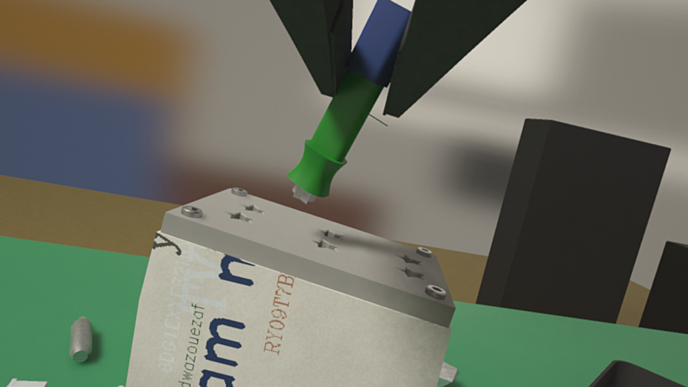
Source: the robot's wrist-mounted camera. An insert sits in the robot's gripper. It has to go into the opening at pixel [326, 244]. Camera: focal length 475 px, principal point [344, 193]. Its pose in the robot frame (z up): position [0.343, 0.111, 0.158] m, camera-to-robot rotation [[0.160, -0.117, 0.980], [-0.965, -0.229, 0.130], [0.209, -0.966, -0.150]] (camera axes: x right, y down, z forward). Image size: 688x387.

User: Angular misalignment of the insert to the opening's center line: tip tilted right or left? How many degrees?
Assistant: left, 11°

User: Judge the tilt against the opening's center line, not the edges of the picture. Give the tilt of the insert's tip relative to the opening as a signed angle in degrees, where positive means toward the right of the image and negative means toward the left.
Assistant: -11°

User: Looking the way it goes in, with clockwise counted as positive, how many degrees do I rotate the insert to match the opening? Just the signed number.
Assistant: -18

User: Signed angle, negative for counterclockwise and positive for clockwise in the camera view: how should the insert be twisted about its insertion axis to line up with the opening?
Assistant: -18°

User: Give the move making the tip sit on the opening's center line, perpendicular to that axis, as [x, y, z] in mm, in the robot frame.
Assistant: [0.5, -11.9, -1.1]

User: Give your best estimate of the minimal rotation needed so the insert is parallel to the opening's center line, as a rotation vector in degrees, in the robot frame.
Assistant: [-13, 8, 1]

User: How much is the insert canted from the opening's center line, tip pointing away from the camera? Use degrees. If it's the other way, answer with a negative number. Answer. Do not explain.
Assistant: 10

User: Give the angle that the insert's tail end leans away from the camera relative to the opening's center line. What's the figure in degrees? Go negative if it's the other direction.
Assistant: -10

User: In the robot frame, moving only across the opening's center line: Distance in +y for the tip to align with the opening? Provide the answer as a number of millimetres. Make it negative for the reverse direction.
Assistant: -12

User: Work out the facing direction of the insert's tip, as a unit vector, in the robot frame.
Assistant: [0.13, 0.30, -0.94]

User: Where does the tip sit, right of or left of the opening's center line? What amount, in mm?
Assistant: left, 12 mm

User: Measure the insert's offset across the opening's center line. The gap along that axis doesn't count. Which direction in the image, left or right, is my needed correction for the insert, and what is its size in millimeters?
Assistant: Right, 12 mm

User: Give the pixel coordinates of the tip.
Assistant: [301, 197]

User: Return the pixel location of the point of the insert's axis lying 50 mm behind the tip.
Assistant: [378, 54]

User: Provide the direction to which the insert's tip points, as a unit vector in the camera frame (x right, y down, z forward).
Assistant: [-0.47, 0.83, 0.31]

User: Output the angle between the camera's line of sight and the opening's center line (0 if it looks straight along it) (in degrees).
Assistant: 75°

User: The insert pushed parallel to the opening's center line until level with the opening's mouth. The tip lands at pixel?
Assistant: [291, 233]

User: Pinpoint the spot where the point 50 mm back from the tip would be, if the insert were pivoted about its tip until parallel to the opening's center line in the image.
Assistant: [348, 42]
